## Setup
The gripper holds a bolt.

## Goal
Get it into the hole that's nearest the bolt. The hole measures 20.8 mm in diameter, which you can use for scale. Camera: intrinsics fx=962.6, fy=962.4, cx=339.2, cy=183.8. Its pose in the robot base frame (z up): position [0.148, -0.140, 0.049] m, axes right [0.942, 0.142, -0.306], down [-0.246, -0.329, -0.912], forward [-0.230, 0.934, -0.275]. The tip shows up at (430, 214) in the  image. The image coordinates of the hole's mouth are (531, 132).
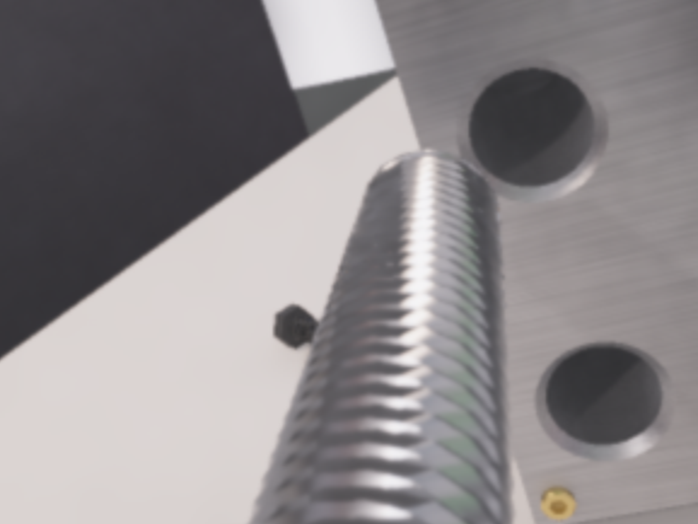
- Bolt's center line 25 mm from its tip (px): (418, 291)
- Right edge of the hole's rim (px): (595, 132)
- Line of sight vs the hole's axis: 16.4 degrees
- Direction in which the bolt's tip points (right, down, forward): [0.14, -0.33, 0.93]
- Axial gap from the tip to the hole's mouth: 29.2 mm
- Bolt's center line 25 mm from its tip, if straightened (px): (418, 291)
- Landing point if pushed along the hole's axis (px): (439, 152)

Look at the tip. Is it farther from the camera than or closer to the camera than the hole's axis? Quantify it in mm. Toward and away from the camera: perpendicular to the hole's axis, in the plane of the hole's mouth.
3.4 mm farther

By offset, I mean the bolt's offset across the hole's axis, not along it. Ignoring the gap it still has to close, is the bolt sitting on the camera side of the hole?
No

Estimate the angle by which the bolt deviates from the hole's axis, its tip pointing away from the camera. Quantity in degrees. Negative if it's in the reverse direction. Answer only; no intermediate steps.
0.0

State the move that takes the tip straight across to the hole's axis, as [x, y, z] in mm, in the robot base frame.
[15.5, 0.0, -0.7]

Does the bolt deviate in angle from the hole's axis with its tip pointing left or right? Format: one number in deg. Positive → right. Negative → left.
0.0

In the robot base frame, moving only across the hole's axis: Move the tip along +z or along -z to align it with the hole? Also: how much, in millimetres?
0.7 mm -z

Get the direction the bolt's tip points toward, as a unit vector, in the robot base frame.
[0.00, 1.00, 0.00]

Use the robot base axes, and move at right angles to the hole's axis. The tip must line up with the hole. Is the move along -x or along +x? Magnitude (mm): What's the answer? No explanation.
15.5 mm +x

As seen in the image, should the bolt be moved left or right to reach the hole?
Right
